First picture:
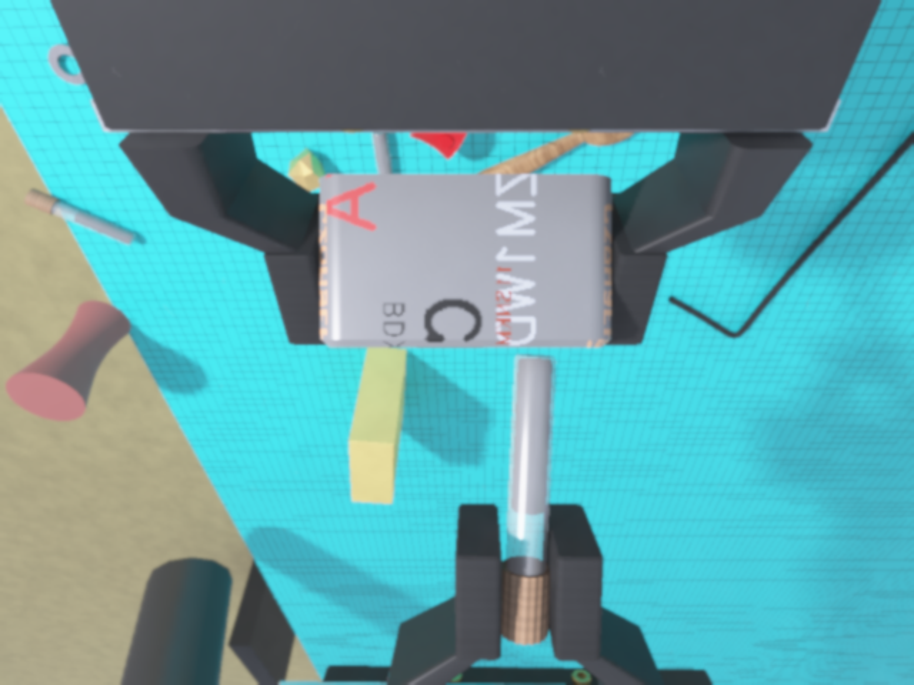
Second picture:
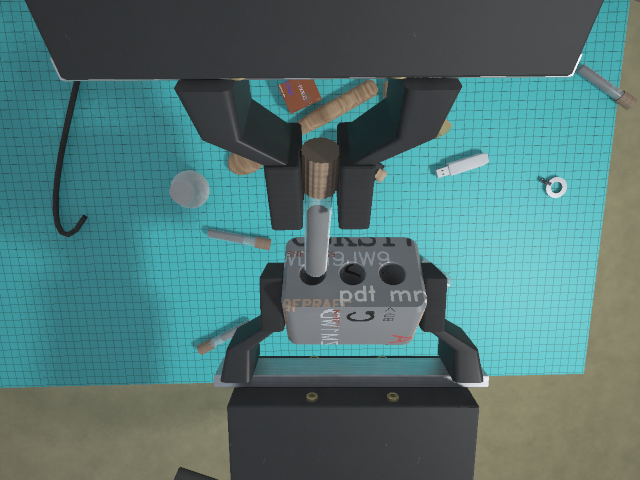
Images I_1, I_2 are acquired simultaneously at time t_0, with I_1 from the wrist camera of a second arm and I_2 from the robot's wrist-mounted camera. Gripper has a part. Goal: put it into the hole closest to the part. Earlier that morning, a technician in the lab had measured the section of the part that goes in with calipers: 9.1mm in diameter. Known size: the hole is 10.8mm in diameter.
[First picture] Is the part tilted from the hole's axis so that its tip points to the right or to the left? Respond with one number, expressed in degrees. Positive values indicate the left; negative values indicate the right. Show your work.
Tip at (535, 355)
50 mm back along its center line: (525, 578)
If it were straight, that would be at (534, 578)
The difference has a component of 9.5 px to the left
At about 4.5 px/mm, that's 9.5 / 4.5 = 2.1 mm
Its rear end leans asin(2.1 / 50) = 2° that way, so its tip points to the right
Final answer: -2
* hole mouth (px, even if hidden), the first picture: (541, 343)
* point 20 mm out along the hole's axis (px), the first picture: (541, 433)
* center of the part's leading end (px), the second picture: (315, 268)
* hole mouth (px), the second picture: (312, 273)
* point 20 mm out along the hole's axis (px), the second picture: (311, 244)
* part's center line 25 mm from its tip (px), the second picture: (317, 230)
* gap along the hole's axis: 2.7 mm
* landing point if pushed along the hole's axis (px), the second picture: (315, 272)
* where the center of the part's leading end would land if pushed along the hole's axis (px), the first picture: (535, 343)
